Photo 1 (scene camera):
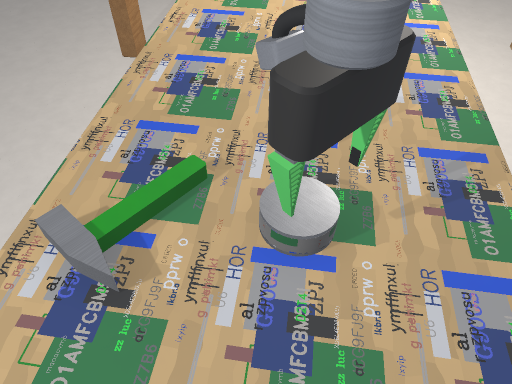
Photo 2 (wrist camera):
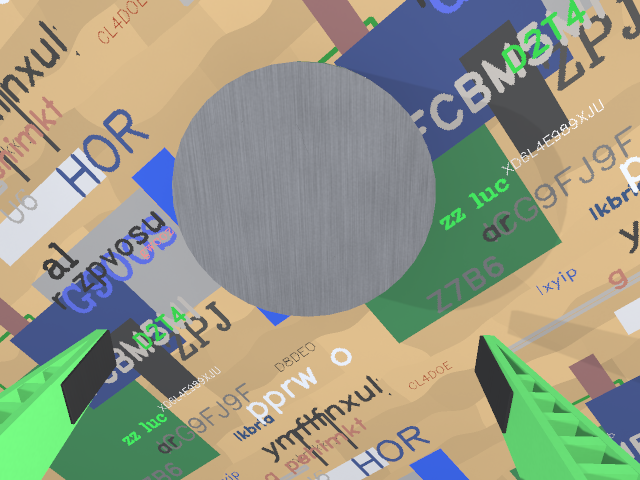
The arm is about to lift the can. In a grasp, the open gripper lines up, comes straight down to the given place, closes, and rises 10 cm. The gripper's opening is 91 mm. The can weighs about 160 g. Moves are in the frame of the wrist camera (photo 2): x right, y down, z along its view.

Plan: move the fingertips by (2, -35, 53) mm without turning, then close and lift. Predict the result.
It's held firmly, and lifts cleanly.

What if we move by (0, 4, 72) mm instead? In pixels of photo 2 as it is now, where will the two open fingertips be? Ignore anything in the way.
(194, 314) and (414, 317)

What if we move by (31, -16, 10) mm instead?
(244, 281) and (580, 284)

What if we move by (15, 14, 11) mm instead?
(186, 389) and (519, 395)
